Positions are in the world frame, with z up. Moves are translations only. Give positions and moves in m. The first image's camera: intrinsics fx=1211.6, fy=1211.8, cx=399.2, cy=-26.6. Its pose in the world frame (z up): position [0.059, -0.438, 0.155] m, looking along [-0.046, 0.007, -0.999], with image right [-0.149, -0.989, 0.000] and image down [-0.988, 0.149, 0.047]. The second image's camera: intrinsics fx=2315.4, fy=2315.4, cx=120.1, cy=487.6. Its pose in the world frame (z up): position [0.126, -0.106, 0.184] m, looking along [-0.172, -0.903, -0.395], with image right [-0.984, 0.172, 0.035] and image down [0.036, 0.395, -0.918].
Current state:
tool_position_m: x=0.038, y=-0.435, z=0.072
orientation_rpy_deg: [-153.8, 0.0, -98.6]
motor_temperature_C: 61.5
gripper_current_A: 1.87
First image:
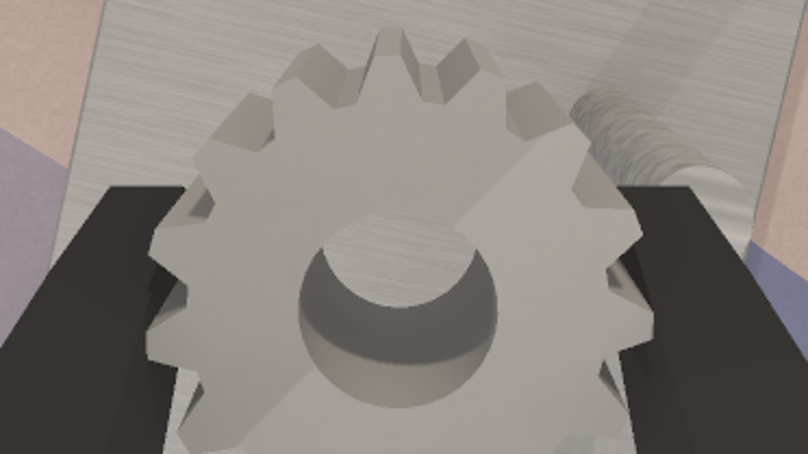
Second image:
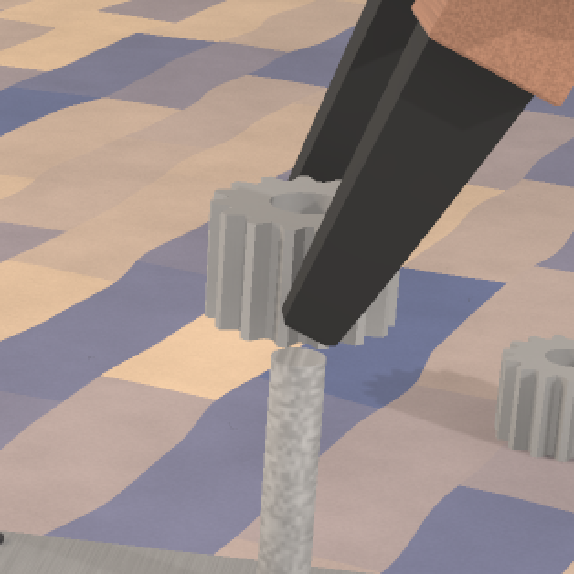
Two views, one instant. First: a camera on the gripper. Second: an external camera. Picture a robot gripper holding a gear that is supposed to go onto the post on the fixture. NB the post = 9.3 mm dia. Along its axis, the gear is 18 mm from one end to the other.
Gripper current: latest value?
1.87 A

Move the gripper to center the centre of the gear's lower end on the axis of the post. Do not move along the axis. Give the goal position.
x=0.031, y=-0.460, z=0.072
